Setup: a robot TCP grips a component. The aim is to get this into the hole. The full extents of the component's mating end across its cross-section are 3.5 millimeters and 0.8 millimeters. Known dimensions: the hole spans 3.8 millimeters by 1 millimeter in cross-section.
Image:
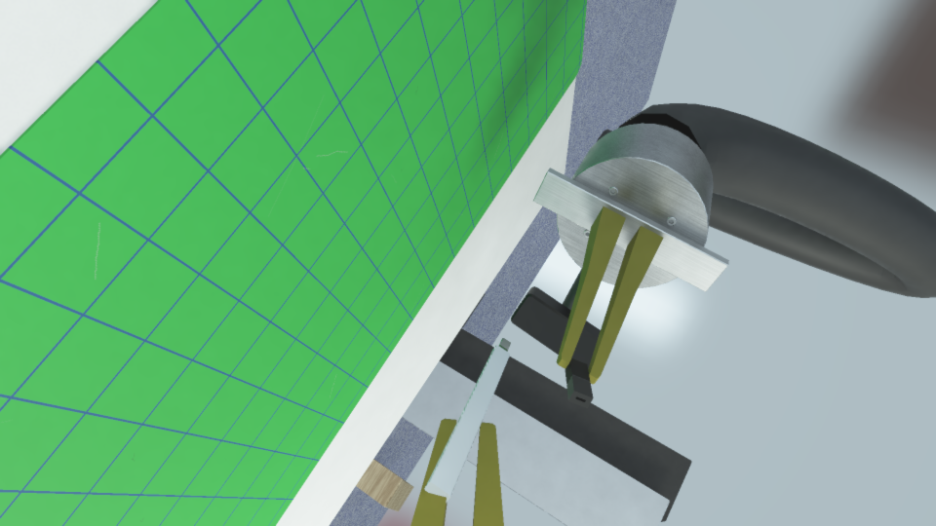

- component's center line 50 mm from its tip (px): (470, 420)
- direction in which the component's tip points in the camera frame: [0.25, -0.29, 0.92]
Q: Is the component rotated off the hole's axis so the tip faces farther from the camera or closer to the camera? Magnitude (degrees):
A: farther, 4.2°
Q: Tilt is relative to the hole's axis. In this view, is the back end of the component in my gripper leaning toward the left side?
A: Yes
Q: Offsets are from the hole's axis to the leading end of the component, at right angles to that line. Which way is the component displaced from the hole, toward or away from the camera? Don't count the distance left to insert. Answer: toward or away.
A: toward
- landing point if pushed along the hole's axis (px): (506, 340)
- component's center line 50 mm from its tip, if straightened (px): (498, 433)
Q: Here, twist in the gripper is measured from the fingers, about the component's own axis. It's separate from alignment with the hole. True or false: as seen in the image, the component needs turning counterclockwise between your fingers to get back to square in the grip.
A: True
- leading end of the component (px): (506, 340)
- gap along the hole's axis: 0 mm
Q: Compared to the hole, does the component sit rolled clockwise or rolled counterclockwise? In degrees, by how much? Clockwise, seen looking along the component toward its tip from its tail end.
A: Hard to tell from this view: probably between 16.0° clockwise and 12.0° counterclockwise. I'd look again from closer, or from another side.
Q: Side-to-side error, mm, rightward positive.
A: -25 mm
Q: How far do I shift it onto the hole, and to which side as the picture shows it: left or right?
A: 25 mm to the right
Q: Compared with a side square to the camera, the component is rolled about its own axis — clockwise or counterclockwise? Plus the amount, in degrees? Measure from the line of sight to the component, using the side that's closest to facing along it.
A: Can't tell exactly from this view: somewhere between 26.0° clockwise and 2.0° counterclockwise. I'd look again from closer, or from another side.
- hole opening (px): (580, 399)
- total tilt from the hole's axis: 9.3°
